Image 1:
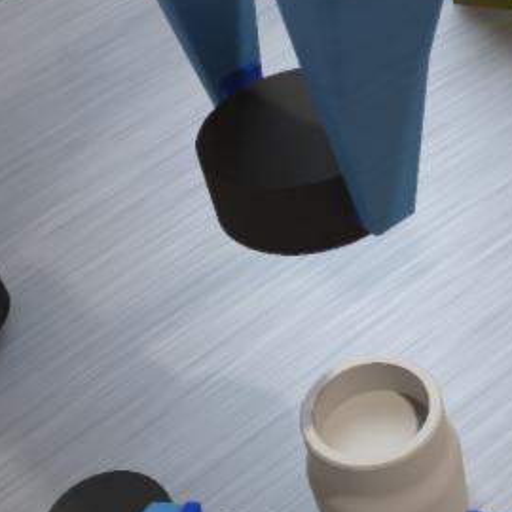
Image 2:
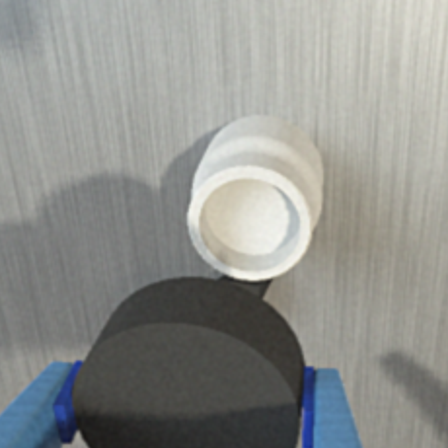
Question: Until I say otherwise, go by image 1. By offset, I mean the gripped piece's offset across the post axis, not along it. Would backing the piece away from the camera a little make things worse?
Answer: Yes

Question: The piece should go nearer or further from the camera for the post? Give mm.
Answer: Nearer, 2.6 mm.

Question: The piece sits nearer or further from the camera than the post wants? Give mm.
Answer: Further, 2.6 mm.

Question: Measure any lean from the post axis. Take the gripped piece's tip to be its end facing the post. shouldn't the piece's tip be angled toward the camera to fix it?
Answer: no
